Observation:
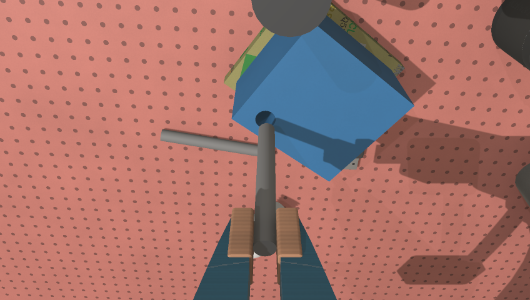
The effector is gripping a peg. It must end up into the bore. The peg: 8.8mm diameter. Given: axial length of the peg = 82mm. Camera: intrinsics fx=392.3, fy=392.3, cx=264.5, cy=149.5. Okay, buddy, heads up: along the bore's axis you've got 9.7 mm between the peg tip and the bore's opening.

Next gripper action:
It's lined up and straight, so slide it straight in.
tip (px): [266, 130]
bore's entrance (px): [265, 119]
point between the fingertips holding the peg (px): [264, 222]
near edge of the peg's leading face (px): [266, 123]
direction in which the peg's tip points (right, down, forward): [0.01, -0.58, 0.82]
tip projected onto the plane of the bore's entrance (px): [266, 120]
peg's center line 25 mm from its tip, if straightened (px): [266, 157]
